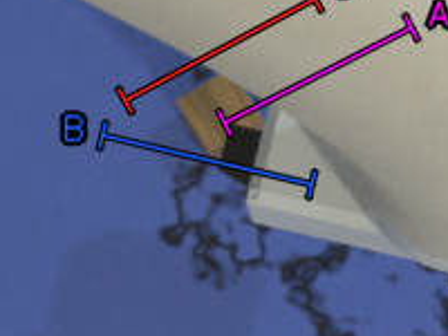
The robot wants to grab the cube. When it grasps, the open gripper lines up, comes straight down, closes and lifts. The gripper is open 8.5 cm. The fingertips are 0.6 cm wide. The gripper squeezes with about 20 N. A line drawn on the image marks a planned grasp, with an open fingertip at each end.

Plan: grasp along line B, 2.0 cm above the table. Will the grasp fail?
Yes.
